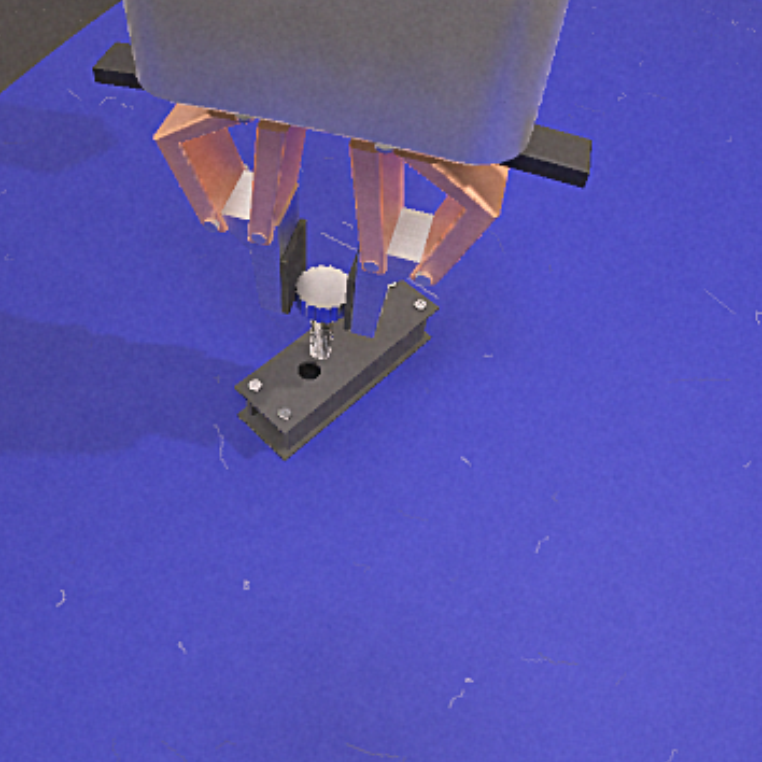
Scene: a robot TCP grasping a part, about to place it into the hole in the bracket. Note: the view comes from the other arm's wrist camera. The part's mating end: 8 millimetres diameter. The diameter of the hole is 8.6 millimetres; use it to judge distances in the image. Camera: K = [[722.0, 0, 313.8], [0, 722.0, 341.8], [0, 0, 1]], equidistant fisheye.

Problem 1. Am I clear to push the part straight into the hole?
No. Shift the part 3.7 mm left and 4.2 mm towards the camera. Then slide it straight in.
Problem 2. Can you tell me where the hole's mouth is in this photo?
(309, 370)
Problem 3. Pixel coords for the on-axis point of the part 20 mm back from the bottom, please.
(322, 316)
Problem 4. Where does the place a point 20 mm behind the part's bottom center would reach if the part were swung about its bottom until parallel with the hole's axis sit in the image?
(322, 316)
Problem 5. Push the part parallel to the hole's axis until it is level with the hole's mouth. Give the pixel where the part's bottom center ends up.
(319, 361)
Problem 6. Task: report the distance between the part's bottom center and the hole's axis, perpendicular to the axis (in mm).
5.6
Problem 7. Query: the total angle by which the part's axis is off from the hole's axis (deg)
1
